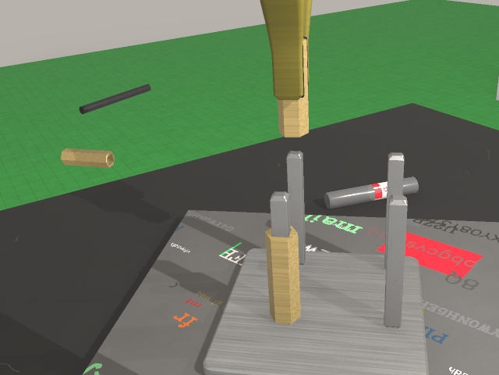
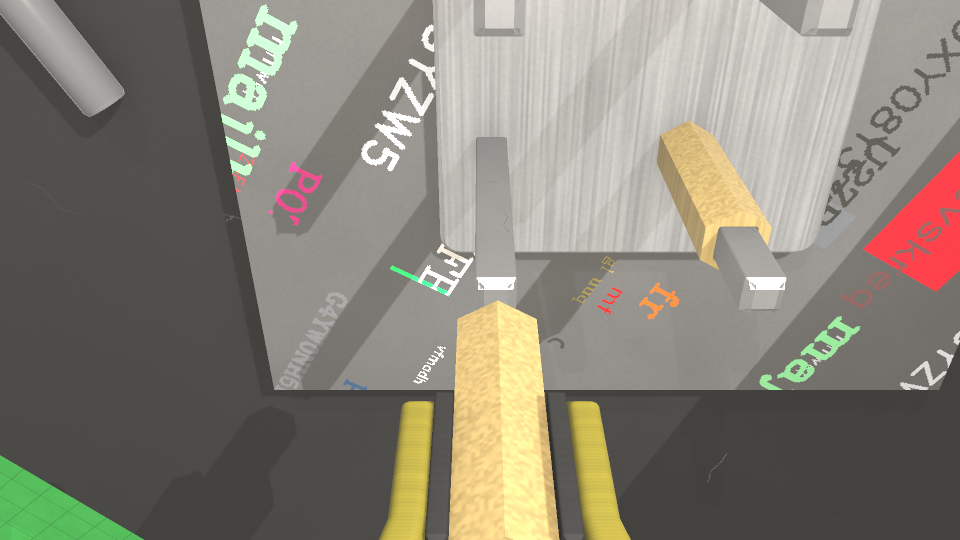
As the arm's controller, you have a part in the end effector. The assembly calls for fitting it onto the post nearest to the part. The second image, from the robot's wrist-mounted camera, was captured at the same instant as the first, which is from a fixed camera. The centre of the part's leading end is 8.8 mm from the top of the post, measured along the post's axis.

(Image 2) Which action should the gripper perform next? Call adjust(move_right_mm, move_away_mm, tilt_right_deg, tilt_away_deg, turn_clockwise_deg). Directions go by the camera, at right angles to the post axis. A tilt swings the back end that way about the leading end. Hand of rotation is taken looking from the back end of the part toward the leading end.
adjust(0.0, 0.0, 0, 0, 0)
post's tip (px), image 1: [294, 152]
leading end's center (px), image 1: [293, 133]
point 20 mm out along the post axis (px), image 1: [293, 107]
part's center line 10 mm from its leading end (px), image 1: [293, 110]
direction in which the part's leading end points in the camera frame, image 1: [0.07, 0.90, 0.42]
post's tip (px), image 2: [495, 299]
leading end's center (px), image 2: [496, 335]
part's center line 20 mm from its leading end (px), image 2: [499, 438]
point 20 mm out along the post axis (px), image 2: [498, 388]
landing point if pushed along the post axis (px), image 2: [495, 299]
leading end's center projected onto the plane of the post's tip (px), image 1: [294, 152]
